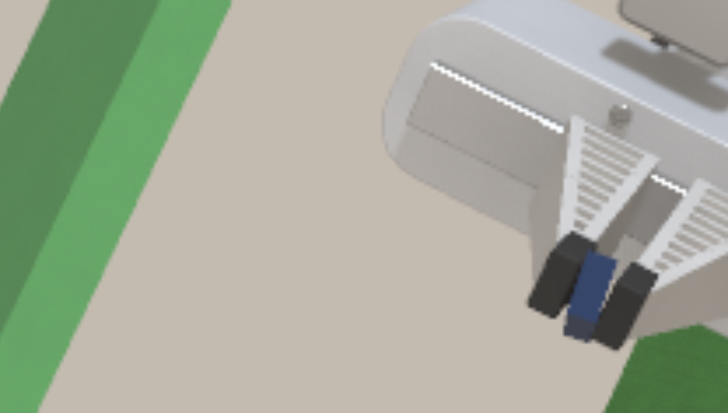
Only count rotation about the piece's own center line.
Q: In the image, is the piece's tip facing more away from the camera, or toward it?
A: Toward
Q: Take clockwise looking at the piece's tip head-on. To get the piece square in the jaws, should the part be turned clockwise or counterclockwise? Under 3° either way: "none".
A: Clockwise
